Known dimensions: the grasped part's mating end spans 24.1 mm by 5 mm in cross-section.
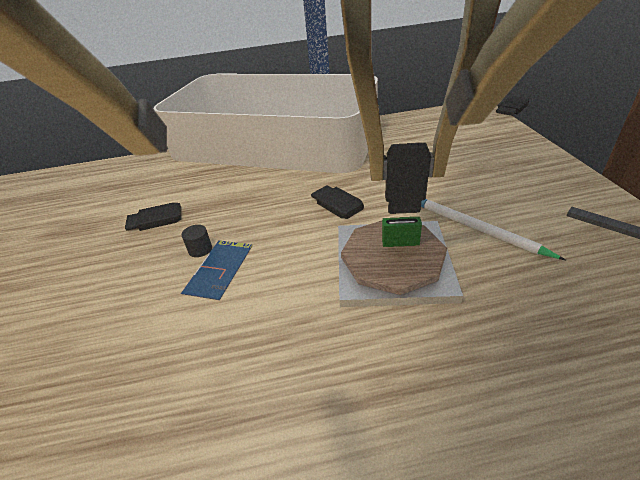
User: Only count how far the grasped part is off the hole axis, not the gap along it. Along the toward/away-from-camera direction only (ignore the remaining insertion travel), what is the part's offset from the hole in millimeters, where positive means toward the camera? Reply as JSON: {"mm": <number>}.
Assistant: {"mm": 5.8}
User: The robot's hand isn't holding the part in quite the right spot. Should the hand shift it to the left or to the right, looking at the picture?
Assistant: It should shift it to the left.
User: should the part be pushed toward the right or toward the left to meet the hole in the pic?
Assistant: toward the left
